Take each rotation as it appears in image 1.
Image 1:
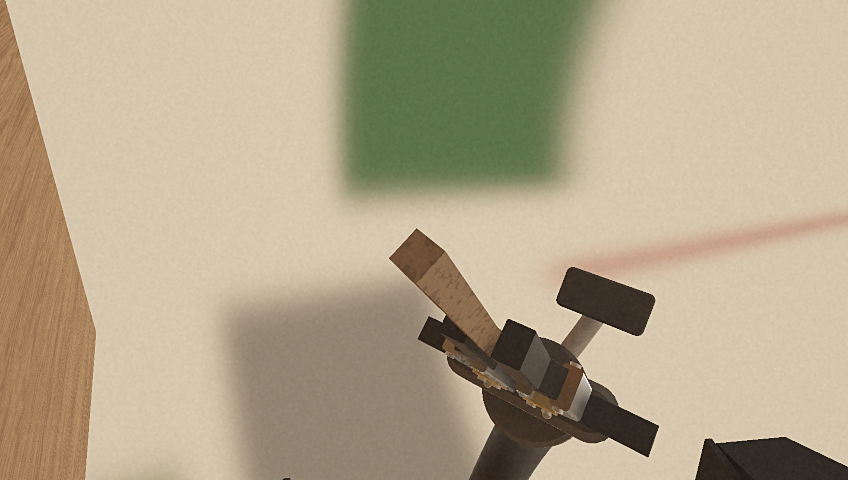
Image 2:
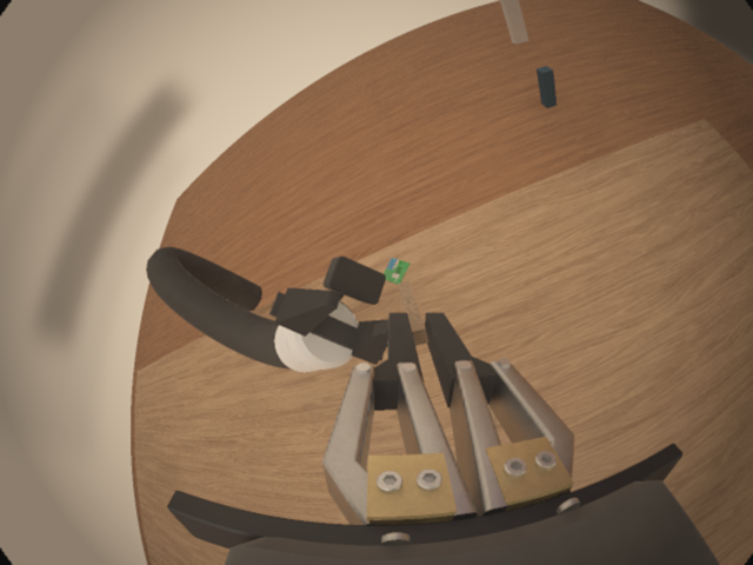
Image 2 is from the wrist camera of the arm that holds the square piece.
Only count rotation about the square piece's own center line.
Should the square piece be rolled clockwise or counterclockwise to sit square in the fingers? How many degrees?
16° counterclockwise
